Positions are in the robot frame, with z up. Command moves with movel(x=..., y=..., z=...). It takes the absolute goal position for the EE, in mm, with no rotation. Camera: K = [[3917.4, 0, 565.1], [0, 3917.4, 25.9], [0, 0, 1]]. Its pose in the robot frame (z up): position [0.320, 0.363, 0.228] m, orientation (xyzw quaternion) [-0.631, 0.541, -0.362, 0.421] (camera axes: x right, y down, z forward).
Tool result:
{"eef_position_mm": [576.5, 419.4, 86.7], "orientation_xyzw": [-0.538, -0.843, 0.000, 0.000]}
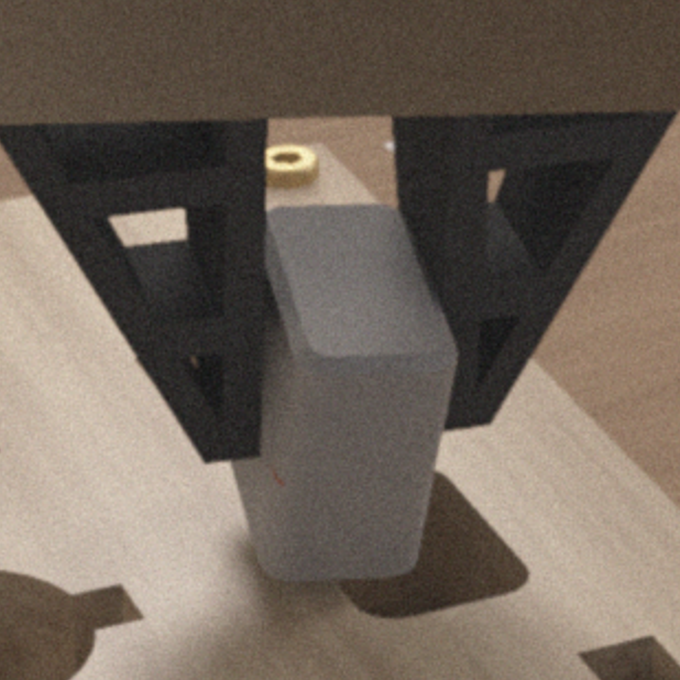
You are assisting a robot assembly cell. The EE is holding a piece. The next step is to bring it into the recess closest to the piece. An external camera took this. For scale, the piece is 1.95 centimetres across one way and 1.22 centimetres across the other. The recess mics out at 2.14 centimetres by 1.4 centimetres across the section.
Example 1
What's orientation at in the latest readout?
[-0.538, -0.843, 0.000, 0.000]
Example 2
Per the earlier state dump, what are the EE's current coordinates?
[576.5, 419.4, 86.7]
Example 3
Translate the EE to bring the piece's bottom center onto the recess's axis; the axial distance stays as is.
movel(x=576.2, y=412.6, z=86.7)
